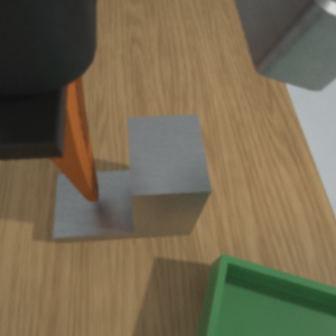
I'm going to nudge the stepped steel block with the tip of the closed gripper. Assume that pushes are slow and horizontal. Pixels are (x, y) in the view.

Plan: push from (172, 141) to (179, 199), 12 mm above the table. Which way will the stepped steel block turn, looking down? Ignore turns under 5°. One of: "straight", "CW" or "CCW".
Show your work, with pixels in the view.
In the view, it goes mostly down.
The center of mass is at (147, 188). Projected to the push's height, it's at (147, 199).
The push's line passes right of the center of mass.
Pushing down, right of the center of mass, turns it clockwise.
Answer: CW
